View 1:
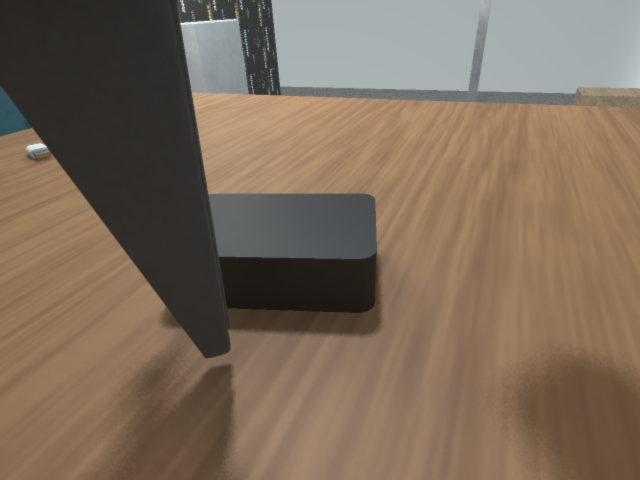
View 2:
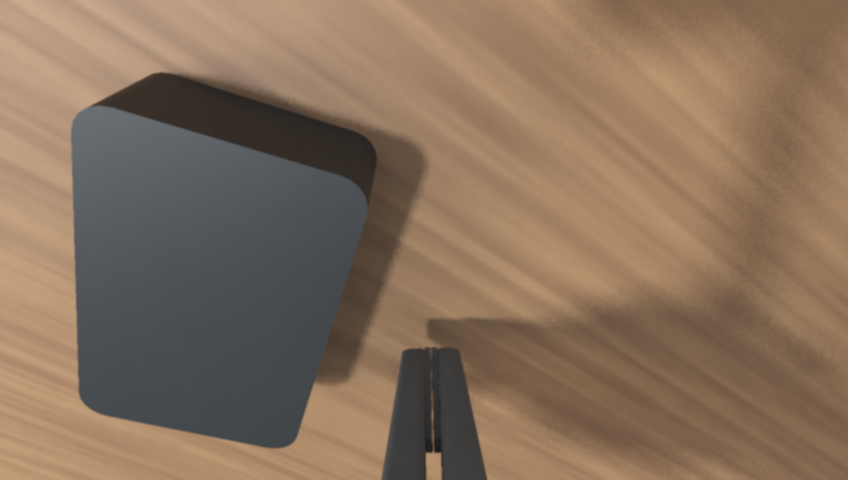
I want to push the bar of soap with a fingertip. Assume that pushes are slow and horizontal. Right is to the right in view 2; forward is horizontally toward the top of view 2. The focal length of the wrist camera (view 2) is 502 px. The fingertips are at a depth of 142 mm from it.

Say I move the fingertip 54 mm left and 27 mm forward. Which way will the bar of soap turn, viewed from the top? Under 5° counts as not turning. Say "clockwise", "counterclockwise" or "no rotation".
no rotation

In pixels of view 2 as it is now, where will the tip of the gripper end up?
[221, 277]

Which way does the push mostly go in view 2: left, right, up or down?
left

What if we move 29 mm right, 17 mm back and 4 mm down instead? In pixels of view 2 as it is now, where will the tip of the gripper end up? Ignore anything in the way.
[525, 385]

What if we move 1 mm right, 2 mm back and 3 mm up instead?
[435, 368]
